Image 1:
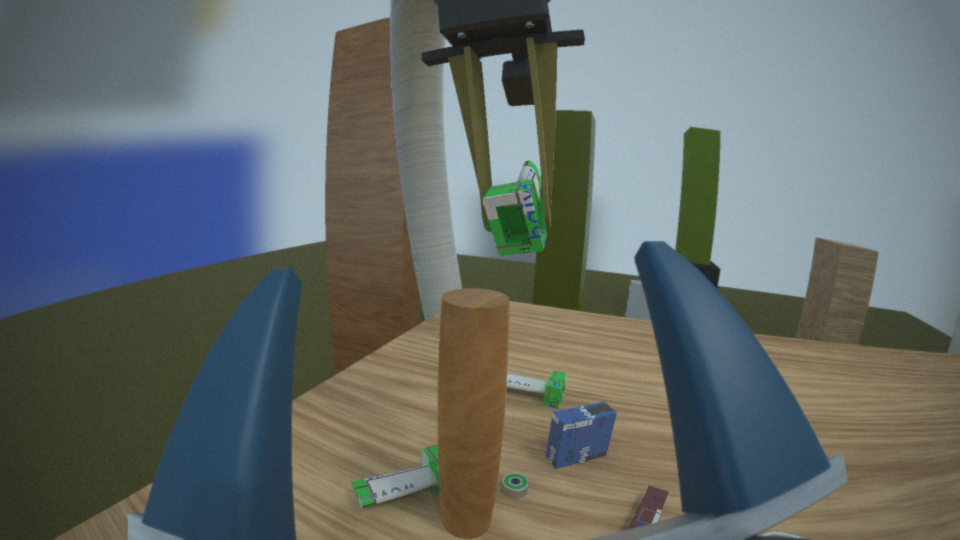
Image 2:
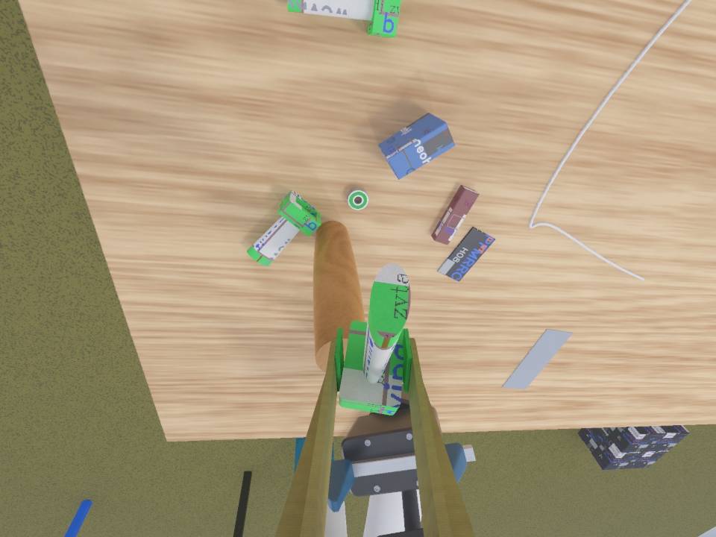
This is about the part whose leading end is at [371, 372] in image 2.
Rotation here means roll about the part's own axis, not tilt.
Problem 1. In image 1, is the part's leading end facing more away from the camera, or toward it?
toward
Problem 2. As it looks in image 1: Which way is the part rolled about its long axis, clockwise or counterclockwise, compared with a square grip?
counterclockwise
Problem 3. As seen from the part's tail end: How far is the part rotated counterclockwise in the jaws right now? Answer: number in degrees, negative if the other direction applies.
-7
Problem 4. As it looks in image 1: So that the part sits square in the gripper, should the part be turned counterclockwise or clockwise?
clockwise
